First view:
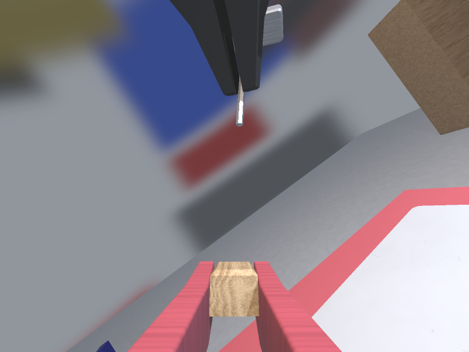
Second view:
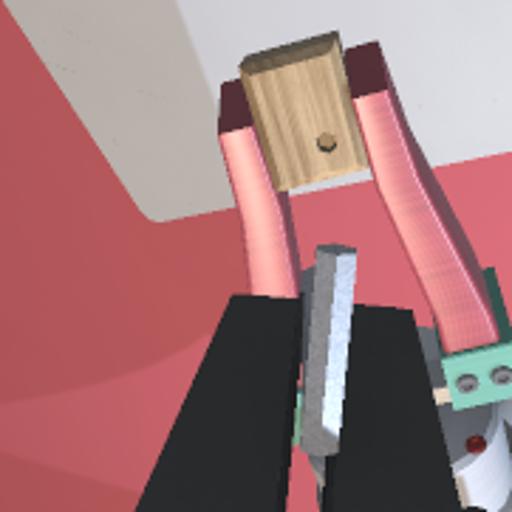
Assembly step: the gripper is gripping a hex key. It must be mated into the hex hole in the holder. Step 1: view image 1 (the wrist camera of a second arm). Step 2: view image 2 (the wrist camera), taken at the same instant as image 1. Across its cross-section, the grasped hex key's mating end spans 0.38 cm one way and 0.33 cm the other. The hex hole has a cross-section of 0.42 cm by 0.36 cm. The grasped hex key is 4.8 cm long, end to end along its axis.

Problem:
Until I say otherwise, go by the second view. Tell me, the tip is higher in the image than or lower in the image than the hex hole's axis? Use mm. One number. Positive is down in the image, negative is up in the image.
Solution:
2
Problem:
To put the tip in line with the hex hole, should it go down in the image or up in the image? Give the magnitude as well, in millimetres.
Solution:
up, 2 mm
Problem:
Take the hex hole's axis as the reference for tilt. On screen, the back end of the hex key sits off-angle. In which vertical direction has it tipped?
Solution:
Up
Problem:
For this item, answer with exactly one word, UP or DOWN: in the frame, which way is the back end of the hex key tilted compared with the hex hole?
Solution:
UP
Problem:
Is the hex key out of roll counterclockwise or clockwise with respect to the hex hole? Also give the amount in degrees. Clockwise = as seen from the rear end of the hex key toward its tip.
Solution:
Unclear from this view: probably between 30° clockwise and 4° counterclockwise. I'd look again from closer, or from another side.
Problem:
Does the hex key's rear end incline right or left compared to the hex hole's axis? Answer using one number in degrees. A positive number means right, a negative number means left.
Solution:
3
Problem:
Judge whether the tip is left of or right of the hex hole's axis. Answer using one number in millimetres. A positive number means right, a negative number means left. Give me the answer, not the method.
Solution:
1
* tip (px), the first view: x=239, y=125
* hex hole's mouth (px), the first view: x=240, y=267
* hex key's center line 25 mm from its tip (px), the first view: x=241, y=88
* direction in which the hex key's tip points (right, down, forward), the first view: [-0.07, 0.94, -0.33]
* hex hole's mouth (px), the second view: x=326, y=142
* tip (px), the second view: x=314, y=278
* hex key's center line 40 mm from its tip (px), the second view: x=319, y=400
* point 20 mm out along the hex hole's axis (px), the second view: x=323, y=169
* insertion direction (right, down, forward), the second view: [0.03, -0.43, 0.90]
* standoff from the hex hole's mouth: 70 mm
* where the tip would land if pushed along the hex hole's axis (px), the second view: x=329, y=151
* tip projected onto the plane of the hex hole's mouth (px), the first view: x=241, y=267
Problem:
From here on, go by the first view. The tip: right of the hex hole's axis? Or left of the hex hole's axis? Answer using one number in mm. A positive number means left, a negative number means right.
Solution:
0
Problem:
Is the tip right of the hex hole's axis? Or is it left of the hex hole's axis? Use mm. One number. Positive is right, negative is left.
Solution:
0
